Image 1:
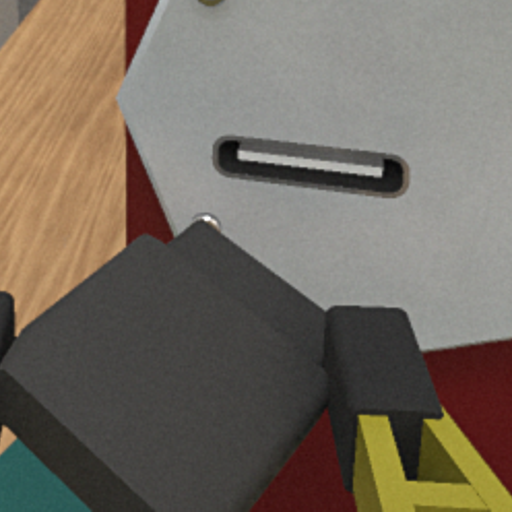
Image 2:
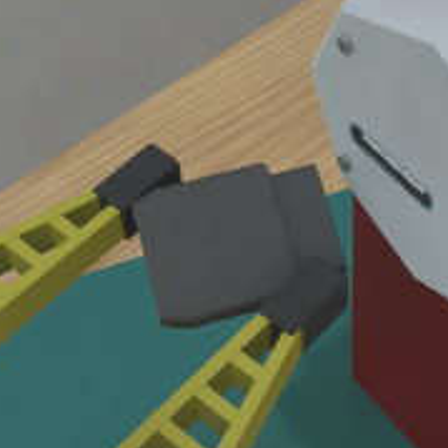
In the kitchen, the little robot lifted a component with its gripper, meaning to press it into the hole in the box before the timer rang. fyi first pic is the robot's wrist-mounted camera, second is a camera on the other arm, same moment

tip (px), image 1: (267, 282)
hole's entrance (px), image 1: (308, 166)
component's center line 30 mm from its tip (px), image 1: (135, 414)
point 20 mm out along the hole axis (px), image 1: (293, 242)
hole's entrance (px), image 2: (390, 165)
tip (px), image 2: (330, 217)
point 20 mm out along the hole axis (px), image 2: (313, 213)
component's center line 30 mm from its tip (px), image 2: (192, 253)
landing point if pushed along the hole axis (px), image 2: (378, 187)
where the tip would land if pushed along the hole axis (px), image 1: (278, 231)
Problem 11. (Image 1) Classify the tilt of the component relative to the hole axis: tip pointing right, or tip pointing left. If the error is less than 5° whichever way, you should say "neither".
right
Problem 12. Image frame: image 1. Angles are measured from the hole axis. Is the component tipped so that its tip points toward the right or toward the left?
Its tip points toward the right.
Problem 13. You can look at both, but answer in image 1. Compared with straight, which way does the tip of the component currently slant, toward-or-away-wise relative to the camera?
Toward the camera
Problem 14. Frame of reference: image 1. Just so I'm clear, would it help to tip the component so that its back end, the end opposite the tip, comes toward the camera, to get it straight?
Yes
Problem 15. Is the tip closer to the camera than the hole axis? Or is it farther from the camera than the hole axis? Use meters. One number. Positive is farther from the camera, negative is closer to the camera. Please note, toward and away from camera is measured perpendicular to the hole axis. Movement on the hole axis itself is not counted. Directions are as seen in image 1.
0.0114
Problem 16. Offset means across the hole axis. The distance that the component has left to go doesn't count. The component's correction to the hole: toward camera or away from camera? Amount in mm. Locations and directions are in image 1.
Toward camera, 11.4 mm.
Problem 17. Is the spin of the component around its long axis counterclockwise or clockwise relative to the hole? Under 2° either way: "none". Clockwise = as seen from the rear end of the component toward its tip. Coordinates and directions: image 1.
clockwise
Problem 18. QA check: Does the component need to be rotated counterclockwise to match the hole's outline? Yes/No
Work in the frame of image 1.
Yes
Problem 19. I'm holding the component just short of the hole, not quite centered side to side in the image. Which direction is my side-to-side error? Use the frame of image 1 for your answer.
Leftward.
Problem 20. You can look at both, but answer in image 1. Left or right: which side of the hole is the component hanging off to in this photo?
left
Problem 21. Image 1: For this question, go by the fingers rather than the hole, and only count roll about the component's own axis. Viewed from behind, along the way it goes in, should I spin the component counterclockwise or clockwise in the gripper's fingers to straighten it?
counterclockwise
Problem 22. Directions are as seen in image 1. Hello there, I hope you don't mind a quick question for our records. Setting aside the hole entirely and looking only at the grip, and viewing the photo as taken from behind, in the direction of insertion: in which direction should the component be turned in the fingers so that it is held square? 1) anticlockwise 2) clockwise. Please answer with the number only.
1
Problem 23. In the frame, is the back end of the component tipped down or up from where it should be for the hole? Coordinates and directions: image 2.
up
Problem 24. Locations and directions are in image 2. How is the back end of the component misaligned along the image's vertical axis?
Tilted up
